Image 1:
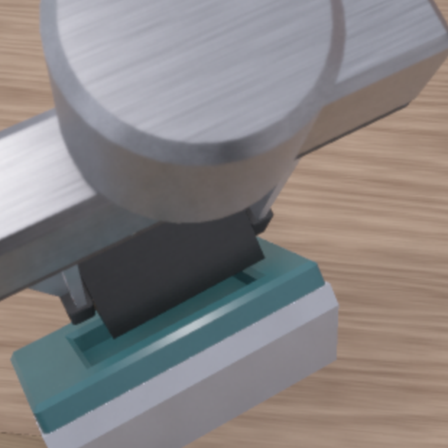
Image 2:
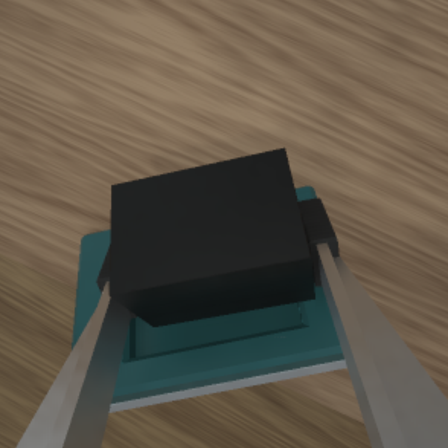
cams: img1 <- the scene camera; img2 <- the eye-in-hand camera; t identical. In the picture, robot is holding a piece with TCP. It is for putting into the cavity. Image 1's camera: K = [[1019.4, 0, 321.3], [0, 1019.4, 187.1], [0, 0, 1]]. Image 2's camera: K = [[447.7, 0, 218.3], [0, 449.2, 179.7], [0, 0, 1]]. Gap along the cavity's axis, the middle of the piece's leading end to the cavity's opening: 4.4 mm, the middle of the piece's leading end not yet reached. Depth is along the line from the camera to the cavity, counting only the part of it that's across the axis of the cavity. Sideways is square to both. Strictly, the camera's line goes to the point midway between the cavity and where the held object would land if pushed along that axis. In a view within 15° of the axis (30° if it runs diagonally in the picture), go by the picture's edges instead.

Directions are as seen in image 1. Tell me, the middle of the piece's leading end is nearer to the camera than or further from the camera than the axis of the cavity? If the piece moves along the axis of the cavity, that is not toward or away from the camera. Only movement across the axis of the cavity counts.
Further
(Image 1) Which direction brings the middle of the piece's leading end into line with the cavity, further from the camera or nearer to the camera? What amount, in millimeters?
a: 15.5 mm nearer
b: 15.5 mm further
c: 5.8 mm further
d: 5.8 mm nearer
d
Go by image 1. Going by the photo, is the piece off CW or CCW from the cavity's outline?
It's off 2° CW.
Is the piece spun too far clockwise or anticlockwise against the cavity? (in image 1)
clockwise
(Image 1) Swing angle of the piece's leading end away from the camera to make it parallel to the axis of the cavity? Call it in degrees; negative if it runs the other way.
-7
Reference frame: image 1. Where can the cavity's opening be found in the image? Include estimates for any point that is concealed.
x=162, y=306
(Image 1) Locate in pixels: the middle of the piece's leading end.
x=176, y=281
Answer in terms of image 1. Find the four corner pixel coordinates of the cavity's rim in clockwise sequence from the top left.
x=70, y=334, x=222, y=256, x=259, y=276, x=91, y=364
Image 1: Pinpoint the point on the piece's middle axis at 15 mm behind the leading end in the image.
x=159, y=246
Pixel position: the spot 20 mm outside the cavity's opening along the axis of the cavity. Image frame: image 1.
x=139, y=256
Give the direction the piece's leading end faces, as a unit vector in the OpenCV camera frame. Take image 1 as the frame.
[0.34, 0.87, 0.37]
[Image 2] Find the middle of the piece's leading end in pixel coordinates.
x=226, y=263
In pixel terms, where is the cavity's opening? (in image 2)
x=207, y=284
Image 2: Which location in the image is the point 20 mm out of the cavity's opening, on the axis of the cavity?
x=195, y=259
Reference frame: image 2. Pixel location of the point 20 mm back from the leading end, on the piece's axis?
x=215, y=242
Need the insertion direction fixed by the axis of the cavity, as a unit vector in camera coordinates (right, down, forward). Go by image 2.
[0.19, 0.61, 0.77]
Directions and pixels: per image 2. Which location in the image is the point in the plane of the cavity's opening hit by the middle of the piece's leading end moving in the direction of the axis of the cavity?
x=228, y=269
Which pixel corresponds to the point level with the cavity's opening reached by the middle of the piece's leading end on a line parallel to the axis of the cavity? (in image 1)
x=181, y=292
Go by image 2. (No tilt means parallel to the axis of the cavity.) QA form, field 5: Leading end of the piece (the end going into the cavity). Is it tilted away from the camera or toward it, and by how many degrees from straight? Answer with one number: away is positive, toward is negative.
6°
